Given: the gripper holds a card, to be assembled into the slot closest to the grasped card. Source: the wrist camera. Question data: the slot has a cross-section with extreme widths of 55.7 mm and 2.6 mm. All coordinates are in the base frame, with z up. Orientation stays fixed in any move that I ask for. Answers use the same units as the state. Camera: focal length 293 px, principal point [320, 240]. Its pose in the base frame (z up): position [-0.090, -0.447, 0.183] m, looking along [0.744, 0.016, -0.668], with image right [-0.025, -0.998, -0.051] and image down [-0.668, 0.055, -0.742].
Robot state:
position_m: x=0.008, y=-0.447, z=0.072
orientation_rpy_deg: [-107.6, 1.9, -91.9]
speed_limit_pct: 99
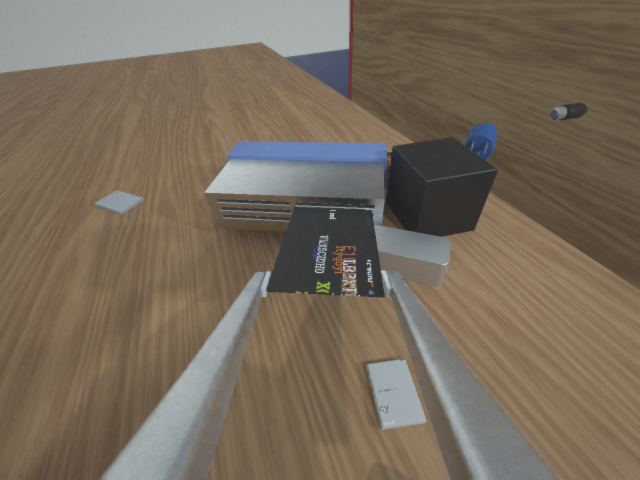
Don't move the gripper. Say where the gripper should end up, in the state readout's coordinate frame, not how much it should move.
x=0.008, y=-0.447, z=0.072
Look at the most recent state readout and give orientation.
[-107.6, 1.9, -91.9]
